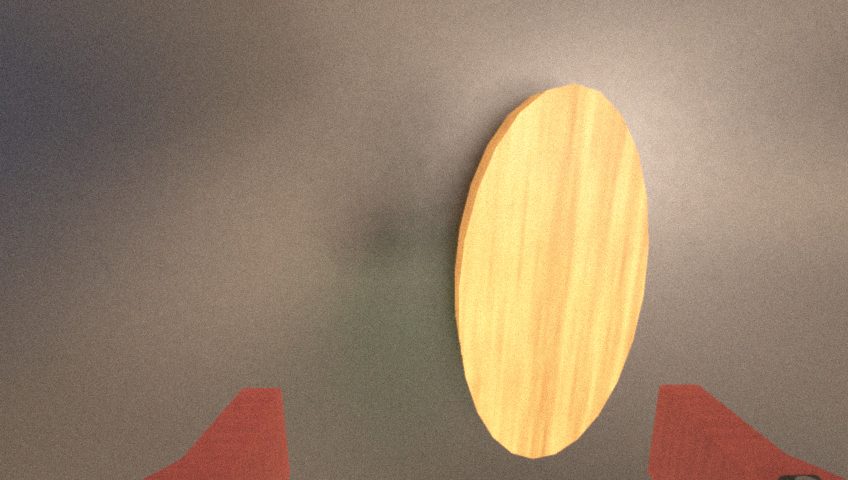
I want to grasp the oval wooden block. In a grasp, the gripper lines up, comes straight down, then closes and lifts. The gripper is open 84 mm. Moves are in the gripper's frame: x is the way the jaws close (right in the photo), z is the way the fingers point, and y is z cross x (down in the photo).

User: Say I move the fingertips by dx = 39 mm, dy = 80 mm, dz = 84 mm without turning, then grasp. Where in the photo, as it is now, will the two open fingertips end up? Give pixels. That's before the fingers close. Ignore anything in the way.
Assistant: (439, 455) and (619, 454)

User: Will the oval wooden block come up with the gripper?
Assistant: No

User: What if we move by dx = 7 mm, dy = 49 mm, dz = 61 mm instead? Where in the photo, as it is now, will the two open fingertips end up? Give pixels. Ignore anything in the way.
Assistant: (363, 431) and (573, 430)

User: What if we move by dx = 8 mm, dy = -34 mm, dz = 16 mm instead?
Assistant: (326, 270) and (668, 267)

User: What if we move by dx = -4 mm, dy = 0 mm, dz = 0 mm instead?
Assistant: (269, 433) and (636, 430)

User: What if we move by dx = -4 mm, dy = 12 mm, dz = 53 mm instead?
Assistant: (323, 359) and (559, 357)

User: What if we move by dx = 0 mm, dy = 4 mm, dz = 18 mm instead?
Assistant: (308, 401) and (616, 398)
